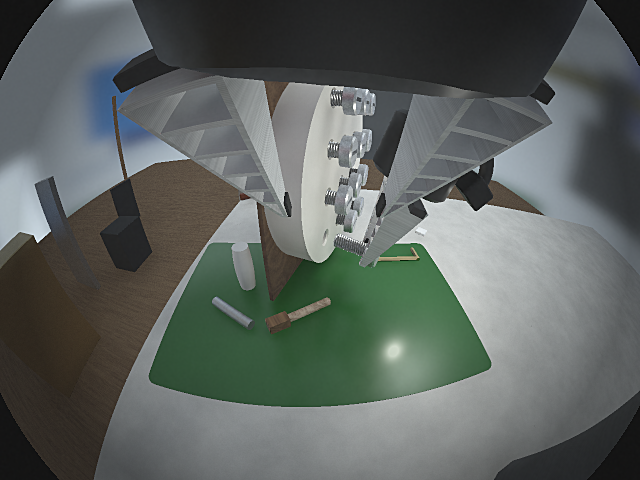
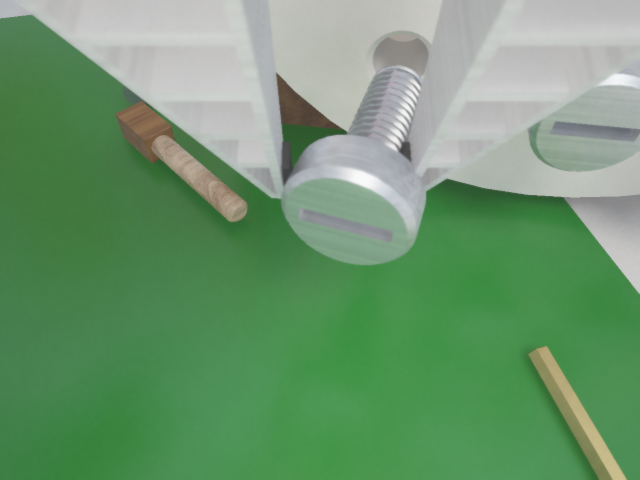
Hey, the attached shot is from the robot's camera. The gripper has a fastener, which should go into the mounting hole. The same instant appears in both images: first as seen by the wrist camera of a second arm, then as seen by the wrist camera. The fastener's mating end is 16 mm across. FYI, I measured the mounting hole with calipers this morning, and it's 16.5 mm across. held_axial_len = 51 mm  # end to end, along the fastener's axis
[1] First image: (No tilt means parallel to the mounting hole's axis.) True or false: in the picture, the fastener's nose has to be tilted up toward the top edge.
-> False
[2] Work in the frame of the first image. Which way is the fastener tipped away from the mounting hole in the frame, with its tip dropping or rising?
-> rising
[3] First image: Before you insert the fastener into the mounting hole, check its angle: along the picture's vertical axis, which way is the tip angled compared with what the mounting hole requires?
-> Up
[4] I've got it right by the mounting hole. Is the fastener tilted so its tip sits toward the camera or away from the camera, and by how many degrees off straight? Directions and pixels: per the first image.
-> Tip away from the camera, 7.8°
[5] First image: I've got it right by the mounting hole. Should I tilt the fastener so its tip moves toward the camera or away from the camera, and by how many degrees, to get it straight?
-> Tip toward the camera, 7.8°
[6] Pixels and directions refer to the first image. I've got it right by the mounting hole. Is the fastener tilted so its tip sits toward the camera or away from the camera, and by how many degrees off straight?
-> Tip away from the camera, 7.8°
